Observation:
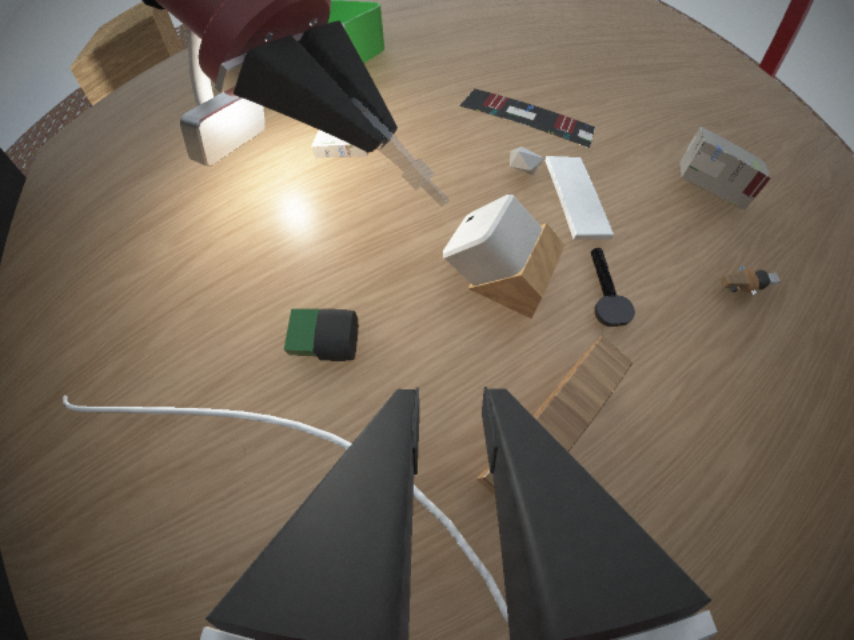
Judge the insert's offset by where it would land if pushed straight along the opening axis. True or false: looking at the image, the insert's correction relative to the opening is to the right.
True

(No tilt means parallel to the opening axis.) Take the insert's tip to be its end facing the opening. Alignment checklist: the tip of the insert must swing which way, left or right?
right

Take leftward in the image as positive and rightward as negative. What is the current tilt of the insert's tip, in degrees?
3°
